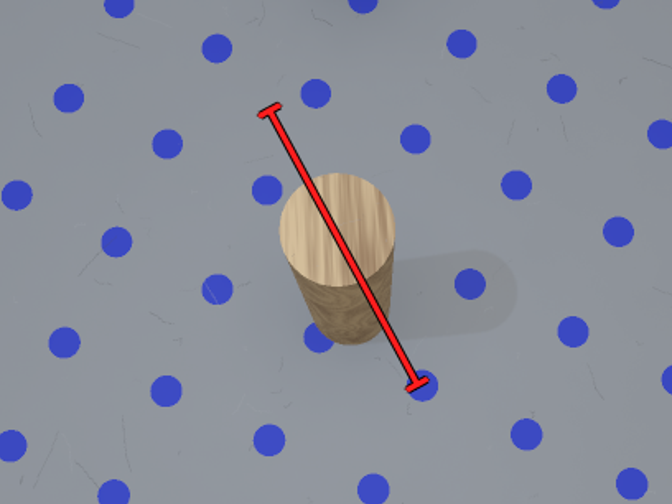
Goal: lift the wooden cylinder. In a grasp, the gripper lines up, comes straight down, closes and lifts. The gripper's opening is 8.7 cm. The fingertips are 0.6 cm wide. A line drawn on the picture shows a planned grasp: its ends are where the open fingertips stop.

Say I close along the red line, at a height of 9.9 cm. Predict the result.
It's held firmly, and lifts cleanly.
